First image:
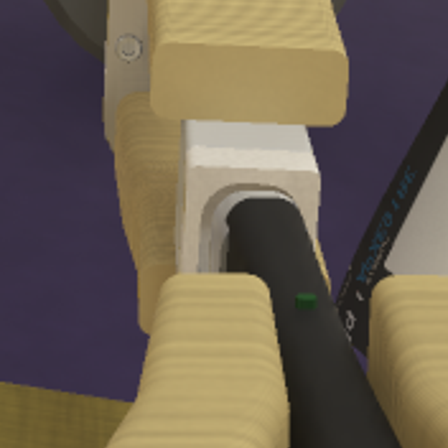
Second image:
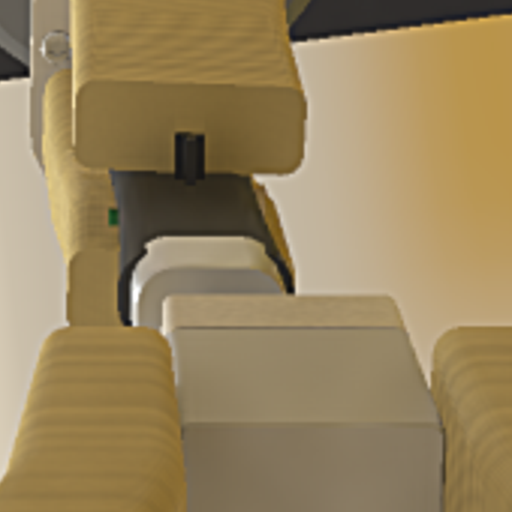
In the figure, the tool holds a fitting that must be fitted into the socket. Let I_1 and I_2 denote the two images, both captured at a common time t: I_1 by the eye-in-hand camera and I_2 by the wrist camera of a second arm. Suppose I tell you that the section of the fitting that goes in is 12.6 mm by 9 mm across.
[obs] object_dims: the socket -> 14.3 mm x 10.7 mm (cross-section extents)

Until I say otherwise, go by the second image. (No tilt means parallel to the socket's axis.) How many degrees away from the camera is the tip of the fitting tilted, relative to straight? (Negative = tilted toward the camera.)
-4°
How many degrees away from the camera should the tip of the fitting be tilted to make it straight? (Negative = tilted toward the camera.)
4°
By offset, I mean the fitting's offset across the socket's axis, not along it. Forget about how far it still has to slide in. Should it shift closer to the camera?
No
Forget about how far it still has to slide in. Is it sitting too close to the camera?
Yes
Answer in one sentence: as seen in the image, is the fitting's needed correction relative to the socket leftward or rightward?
Its needed correction is rightward.
